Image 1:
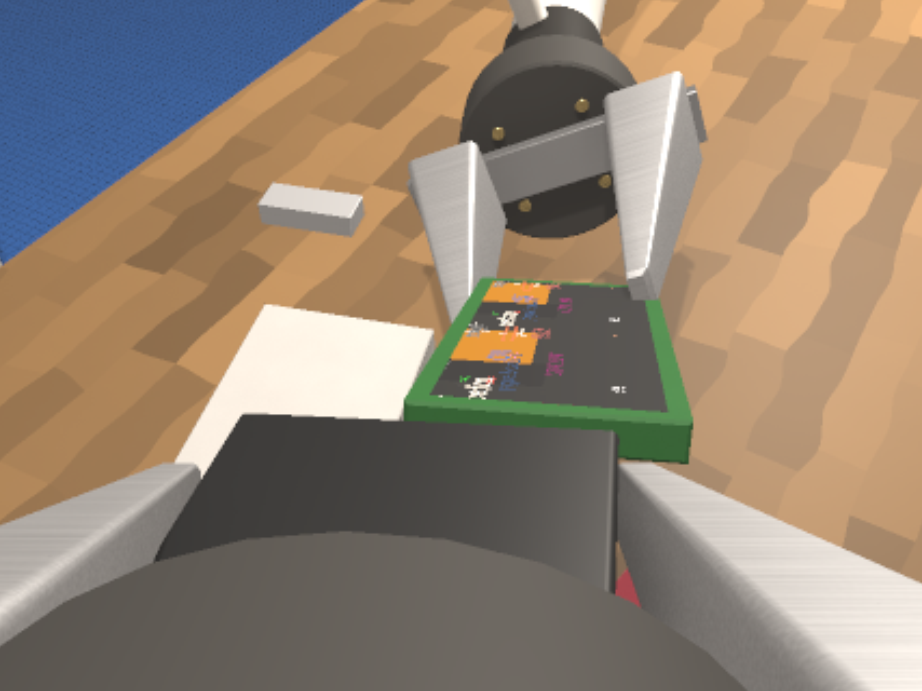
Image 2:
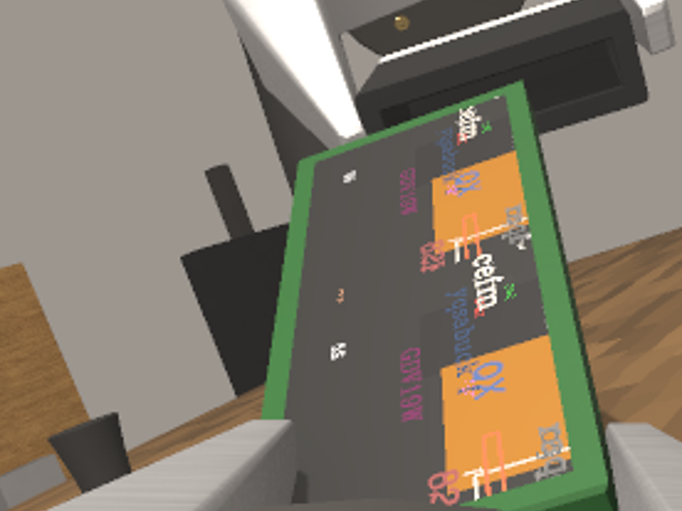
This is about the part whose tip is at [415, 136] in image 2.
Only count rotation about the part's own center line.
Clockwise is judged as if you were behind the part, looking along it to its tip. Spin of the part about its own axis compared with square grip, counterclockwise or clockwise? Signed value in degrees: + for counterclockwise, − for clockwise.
20
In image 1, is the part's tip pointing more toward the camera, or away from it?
toward
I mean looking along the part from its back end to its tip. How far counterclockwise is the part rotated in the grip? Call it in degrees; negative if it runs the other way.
20
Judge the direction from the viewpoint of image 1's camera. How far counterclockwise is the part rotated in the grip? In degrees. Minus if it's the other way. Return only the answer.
-20
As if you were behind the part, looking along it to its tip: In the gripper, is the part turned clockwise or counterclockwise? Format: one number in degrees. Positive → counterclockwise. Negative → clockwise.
20
